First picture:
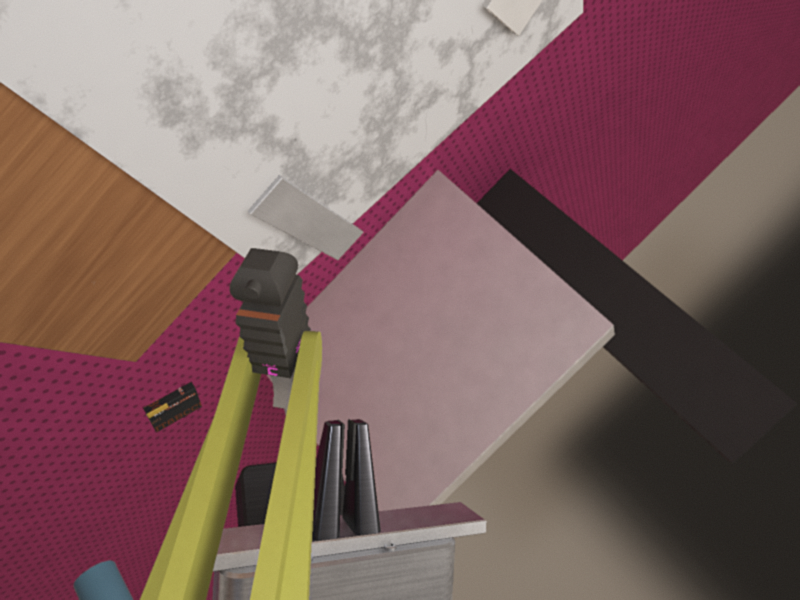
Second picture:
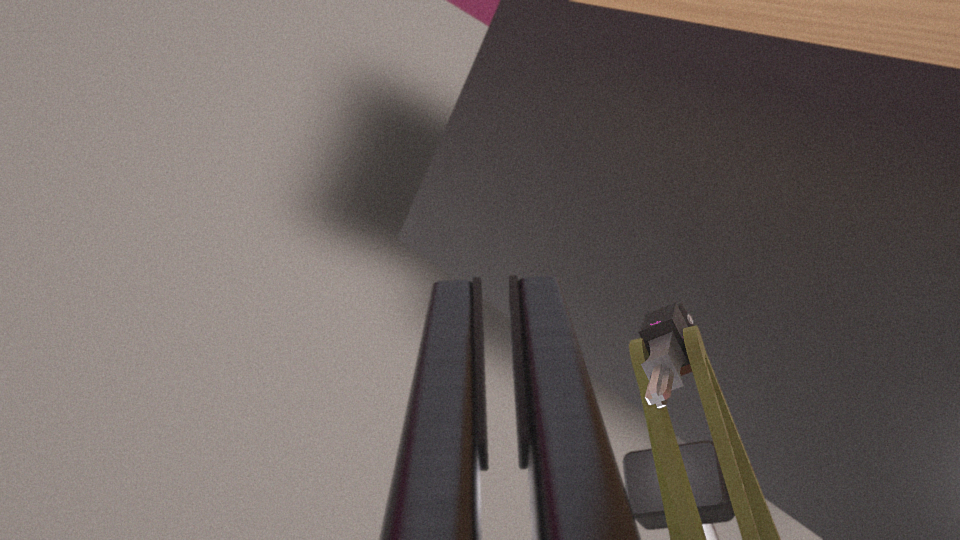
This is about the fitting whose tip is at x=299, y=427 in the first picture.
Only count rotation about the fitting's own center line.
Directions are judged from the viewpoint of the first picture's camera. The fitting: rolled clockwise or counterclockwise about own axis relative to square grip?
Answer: clockwise
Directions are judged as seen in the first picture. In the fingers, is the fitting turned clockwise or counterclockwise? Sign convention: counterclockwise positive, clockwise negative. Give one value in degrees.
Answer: -9
